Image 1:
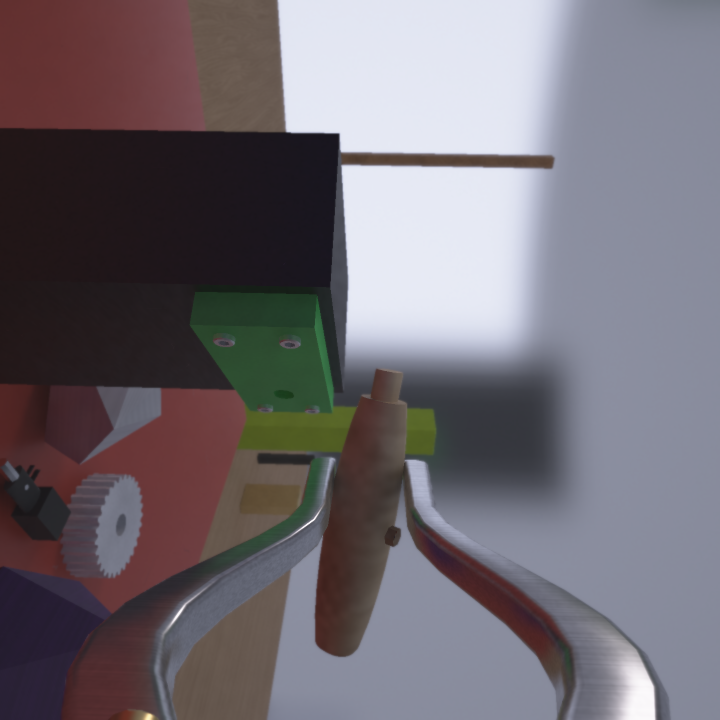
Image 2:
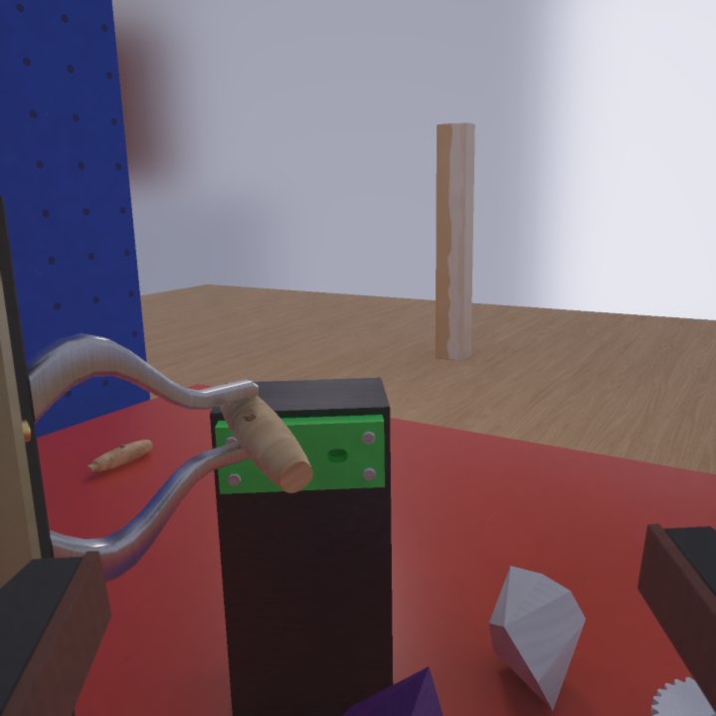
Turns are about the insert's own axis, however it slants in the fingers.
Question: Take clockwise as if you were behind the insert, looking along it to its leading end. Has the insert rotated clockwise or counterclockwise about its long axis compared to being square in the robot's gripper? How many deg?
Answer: Counterclockwise, 27°

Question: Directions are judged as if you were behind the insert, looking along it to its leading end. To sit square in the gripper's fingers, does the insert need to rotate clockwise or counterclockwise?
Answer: Clockwise

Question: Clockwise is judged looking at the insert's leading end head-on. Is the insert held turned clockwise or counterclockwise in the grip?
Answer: Clockwise

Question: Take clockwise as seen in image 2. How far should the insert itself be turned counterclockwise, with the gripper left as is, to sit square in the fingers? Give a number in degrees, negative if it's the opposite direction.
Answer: -27
